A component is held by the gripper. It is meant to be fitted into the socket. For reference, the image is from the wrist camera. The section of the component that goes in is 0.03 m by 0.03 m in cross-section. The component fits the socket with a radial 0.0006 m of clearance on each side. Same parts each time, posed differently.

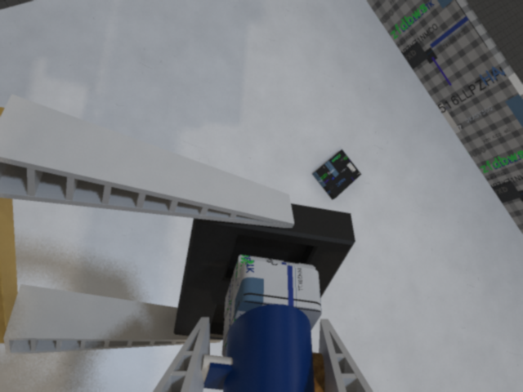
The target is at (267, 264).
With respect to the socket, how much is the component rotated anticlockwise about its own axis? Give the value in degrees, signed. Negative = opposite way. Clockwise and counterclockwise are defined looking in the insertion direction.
0
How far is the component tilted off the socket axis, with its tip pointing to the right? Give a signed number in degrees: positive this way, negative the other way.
0
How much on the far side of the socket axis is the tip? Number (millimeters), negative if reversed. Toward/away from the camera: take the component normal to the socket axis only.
+0.4
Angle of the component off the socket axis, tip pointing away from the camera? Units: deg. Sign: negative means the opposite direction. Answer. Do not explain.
0
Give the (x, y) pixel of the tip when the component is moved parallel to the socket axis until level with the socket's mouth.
(268, 264)
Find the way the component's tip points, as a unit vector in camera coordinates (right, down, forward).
[0.02, -0.72, 0.69]

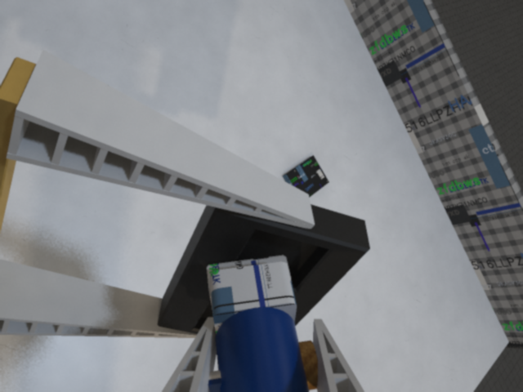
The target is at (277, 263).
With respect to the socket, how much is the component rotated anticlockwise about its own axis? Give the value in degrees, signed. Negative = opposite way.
+22
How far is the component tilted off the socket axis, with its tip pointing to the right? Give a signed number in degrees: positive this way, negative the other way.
-10
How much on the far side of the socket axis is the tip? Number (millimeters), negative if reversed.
+3.1
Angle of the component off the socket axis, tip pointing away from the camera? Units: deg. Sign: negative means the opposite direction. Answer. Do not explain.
-4
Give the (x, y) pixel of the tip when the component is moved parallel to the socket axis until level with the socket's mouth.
(247, 267)
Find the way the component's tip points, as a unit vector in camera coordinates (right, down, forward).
[-0.15, -0.75, 0.64]

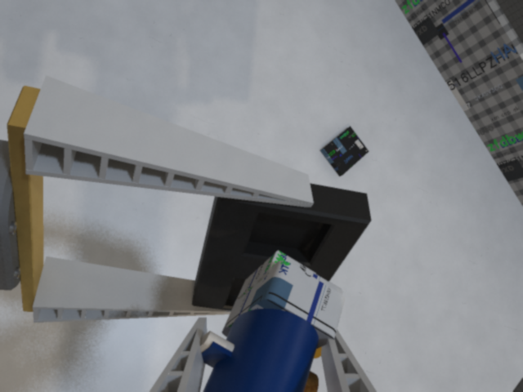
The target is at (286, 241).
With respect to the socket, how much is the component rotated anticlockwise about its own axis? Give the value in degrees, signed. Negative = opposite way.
-12
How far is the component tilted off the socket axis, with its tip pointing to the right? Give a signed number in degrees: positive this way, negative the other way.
+19
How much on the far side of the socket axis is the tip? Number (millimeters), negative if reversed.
-1.0
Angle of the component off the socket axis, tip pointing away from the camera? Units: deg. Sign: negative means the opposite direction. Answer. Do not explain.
+3
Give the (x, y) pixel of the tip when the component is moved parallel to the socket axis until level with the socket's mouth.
(291, 239)
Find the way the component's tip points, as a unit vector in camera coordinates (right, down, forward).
[0.35, -0.69, 0.63]

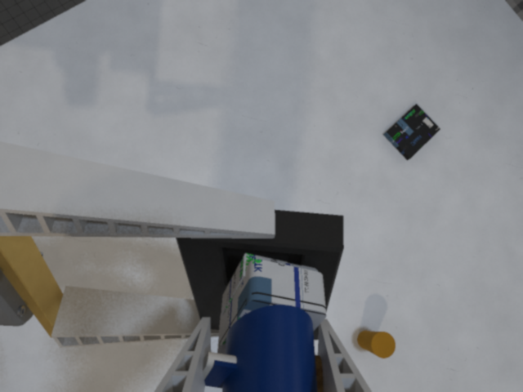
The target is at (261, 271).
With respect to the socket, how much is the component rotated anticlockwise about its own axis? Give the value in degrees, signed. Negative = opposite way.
-19
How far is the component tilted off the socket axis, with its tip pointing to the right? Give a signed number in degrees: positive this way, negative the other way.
-5
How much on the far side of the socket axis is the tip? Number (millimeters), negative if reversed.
+0.2
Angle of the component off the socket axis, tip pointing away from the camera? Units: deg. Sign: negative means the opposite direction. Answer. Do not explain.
+7
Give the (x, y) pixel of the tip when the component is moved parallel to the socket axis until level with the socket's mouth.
(269, 272)
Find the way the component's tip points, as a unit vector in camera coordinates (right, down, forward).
[0.02, -0.72, 0.69]

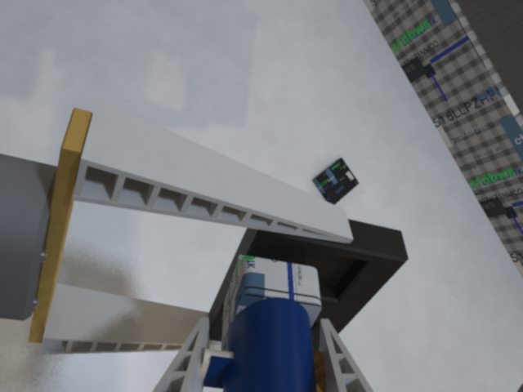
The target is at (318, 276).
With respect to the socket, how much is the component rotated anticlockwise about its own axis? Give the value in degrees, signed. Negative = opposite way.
+3
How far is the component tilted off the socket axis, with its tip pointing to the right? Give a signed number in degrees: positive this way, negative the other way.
-1
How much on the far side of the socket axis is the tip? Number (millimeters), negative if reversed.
-5.8
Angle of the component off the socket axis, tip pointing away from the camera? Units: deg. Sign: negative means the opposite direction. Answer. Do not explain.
+6
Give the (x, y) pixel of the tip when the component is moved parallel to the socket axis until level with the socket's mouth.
(267, 270)
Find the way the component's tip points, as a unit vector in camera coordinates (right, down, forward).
[0.00, -0.65, 0.76]

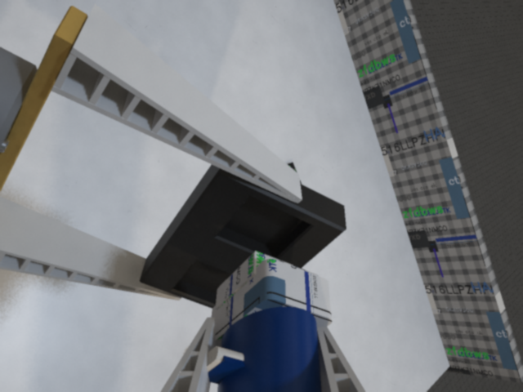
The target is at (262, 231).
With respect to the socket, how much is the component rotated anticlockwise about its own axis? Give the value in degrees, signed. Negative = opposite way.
-1
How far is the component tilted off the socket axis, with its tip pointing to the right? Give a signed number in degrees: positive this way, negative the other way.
-3
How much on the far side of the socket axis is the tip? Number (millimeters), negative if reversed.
-2.1
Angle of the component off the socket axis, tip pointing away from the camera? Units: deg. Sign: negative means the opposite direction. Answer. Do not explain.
-2
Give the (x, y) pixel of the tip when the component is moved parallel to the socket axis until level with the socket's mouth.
(270, 229)
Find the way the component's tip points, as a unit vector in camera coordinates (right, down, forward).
[0.02, -0.72, 0.69]

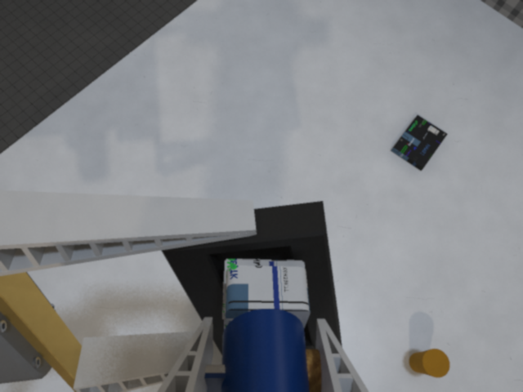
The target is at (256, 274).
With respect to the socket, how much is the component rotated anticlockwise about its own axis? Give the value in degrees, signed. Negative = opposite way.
-16
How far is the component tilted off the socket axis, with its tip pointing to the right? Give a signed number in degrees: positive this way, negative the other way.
-3
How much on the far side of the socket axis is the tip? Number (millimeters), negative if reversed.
-0.3
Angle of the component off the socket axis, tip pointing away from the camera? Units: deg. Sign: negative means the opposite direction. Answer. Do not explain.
-4
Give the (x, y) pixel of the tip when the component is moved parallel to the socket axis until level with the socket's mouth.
(261, 274)
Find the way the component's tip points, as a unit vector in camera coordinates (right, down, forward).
[-0.03, -0.77, 0.64]

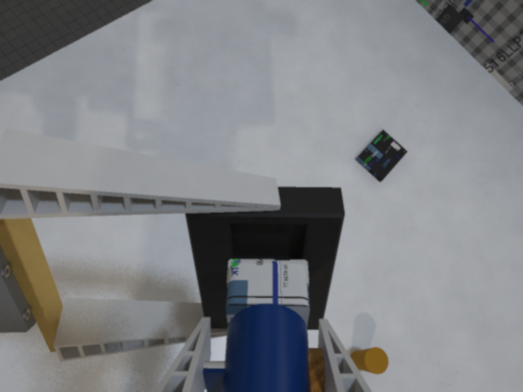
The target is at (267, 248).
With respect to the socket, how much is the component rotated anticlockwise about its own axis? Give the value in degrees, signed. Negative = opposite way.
0
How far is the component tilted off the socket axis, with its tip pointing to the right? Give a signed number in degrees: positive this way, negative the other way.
0
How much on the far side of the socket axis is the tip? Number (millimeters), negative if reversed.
0.0
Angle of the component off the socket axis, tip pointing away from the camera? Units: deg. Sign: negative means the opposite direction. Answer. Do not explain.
0
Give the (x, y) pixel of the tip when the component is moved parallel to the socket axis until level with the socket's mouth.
(267, 248)
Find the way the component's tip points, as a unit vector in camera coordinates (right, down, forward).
[0.02, -0.72, 0.69]
